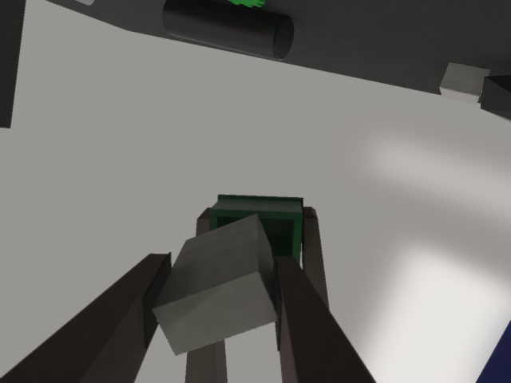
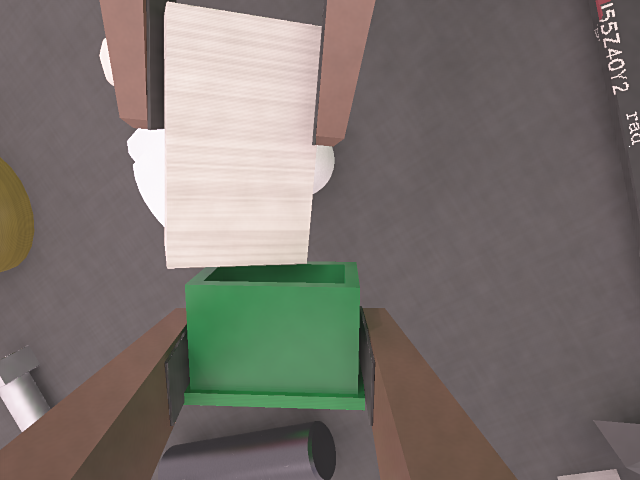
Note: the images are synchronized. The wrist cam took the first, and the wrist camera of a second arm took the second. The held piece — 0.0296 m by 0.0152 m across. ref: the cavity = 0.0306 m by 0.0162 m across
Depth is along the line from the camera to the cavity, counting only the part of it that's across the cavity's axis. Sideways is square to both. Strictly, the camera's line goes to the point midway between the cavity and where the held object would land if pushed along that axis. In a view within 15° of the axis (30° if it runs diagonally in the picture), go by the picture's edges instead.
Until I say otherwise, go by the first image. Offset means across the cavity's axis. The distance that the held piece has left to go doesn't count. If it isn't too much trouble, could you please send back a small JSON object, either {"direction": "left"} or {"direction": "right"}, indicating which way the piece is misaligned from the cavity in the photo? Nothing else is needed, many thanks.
{"direction": "left"}

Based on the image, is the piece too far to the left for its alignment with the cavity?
Yes

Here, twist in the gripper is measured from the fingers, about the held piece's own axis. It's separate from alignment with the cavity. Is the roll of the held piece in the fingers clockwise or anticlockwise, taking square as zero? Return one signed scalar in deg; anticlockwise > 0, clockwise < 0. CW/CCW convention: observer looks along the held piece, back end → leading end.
+23

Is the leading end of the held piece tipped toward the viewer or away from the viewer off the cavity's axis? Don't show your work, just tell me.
toward

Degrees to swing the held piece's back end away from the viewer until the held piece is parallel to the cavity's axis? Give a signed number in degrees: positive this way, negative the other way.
-2

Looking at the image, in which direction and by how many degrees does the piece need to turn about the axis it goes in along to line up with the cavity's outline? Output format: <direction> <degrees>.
clockwise 23

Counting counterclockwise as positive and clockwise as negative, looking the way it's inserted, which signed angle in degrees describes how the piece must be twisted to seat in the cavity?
-23°

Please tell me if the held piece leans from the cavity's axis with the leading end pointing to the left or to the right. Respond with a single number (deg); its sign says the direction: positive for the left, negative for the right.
+6

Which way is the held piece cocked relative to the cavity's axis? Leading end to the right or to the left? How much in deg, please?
left, 6 deg

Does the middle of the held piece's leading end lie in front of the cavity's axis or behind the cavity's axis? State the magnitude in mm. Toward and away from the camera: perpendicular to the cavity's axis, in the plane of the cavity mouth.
behind, 5.1 mm

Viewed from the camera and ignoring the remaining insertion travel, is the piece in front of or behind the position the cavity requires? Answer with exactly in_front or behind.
behind

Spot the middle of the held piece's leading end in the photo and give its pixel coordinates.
(228, 243)

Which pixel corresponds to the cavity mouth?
(254, 237)

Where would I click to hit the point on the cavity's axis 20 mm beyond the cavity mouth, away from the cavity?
(249, 253)

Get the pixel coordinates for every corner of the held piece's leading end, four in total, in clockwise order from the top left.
(186, 239), (257, 213), (271, 247), (201, 273)

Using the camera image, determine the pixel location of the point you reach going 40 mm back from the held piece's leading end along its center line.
(218, 296)

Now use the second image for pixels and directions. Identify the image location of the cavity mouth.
(278, 272)

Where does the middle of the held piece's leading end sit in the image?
(234, 255)

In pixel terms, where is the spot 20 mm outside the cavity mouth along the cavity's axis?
(277, 185)

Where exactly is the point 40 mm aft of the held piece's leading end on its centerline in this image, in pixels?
(242, 68)

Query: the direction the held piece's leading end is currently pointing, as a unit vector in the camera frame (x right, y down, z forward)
[-0.09, 0.96, 0.27]

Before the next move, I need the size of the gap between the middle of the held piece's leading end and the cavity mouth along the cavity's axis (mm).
4.3 mm

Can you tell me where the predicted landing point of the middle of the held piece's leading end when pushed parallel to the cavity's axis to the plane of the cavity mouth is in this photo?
(235, 273)

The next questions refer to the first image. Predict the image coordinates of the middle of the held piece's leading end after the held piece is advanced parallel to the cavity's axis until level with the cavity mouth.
(230, 240)
